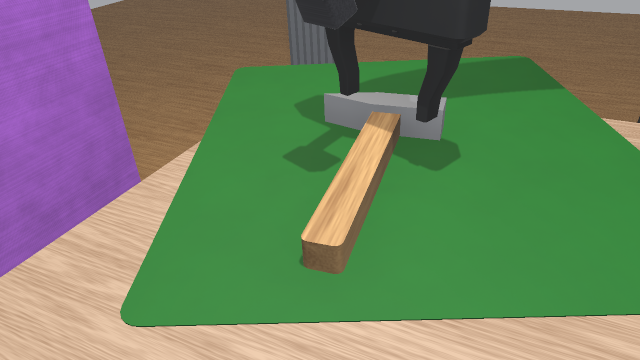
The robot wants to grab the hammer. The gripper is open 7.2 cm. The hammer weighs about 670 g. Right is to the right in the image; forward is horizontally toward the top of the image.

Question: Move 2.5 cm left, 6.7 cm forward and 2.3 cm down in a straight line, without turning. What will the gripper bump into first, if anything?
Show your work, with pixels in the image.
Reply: Path of the gripper's tip: [385, 104] to [350, 99]
Height above the table: 4.4 cm to 2.2 cm
After 5.0 cm, a finger hits the hammer at [327, 93].
Answer: The hammer
